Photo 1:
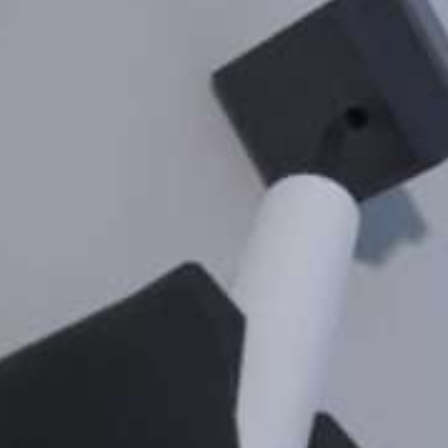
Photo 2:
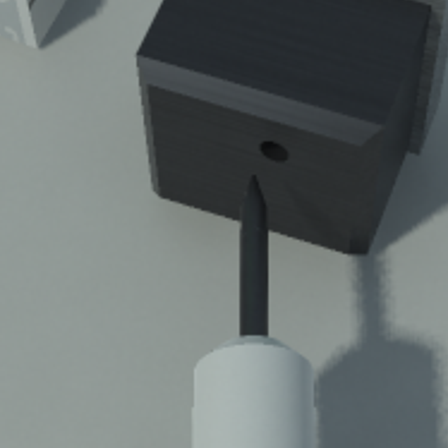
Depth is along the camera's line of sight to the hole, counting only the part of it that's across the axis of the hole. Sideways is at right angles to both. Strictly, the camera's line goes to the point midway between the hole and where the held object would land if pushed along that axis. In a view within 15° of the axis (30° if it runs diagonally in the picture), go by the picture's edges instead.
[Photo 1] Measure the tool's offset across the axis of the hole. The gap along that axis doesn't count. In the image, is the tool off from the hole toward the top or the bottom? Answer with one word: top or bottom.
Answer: top

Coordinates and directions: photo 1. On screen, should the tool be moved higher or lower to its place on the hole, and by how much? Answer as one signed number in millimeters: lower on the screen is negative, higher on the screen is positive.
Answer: -1.1 mm

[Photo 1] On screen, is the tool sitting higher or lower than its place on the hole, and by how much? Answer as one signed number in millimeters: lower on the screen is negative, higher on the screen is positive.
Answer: +1.1 mm

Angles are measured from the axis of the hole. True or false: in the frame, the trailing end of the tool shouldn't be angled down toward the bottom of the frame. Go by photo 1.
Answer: True
